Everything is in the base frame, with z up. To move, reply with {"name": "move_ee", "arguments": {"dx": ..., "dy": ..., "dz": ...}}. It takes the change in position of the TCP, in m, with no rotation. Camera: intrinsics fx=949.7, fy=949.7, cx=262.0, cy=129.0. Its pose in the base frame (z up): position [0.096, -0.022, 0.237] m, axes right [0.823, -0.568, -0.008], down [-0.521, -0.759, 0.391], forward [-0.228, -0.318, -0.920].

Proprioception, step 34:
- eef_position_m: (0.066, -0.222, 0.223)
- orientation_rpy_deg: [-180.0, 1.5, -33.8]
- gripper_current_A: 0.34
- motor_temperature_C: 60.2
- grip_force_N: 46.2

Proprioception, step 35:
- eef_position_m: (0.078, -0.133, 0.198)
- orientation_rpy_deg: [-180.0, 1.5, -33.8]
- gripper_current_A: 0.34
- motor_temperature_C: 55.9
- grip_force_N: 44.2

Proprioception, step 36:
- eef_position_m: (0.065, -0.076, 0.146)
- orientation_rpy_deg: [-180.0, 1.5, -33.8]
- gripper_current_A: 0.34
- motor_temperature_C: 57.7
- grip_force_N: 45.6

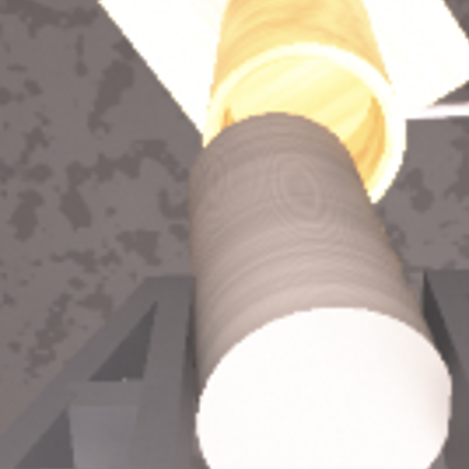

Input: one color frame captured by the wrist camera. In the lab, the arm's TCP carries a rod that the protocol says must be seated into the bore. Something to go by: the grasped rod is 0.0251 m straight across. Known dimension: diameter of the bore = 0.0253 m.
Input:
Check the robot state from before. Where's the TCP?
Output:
(0.065, -0.076, 0.146)
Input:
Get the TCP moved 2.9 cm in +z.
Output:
{"name": "move_ee", "arguments": {"dx": 0.000, "dy": 0.000, "dz": 0.029}}
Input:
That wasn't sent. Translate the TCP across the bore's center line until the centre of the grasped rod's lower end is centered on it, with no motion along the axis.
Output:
{"name": "move_ee", "arguments": {"dx": 0.007, "dy": 0.001, "dz": 0.000}}
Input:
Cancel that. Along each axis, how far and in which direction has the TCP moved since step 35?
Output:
(-0.013, 0.057, -0.052)
